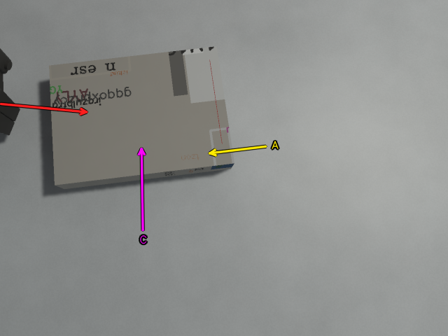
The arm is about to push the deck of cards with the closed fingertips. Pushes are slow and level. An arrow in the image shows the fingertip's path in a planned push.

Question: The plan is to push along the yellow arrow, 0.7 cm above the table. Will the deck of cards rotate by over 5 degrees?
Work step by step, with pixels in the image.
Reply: The push goes from (265, 146) to (209, 153).
In the image, it goes mostly left.
The center of mass is at (140, 117).
The push's line passes below the center of mass.
Pushing left, below the center of mass, turns it clockwise.
Answer: Yes.
